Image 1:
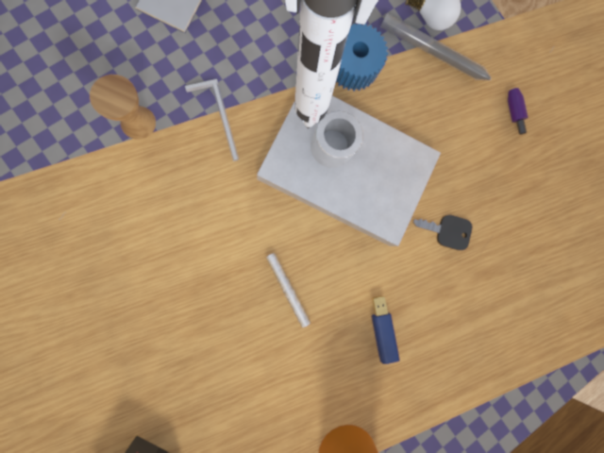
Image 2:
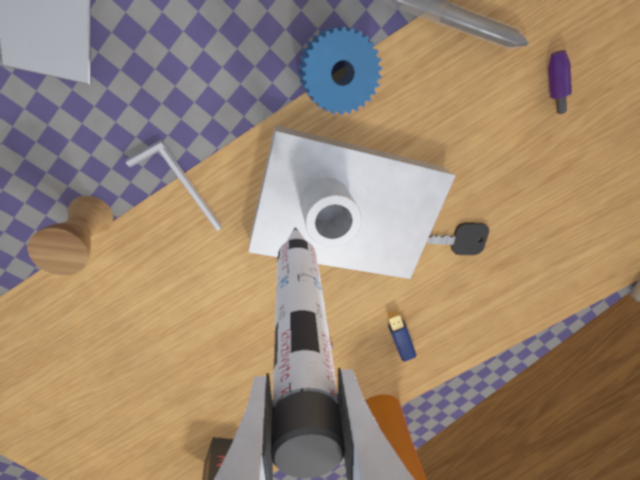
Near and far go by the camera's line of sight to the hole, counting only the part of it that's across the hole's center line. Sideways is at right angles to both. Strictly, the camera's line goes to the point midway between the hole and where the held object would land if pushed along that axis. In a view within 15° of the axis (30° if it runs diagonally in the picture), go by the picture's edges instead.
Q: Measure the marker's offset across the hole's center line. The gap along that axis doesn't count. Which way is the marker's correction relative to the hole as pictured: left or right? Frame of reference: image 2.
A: Right
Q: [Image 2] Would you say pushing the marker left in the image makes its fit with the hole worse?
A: Yes
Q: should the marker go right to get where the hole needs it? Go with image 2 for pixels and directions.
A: yes
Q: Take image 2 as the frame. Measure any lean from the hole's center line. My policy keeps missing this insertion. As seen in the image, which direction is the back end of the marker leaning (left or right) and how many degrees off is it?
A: Left, 3.5 degrees
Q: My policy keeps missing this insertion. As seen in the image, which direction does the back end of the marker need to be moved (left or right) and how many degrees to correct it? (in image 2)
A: Right, 3.5 degrees
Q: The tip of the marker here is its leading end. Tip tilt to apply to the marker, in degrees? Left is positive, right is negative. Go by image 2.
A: +3.5°
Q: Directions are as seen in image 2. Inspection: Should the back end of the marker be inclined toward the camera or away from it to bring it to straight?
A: The back end should be inclined 2.3° away from the camera.
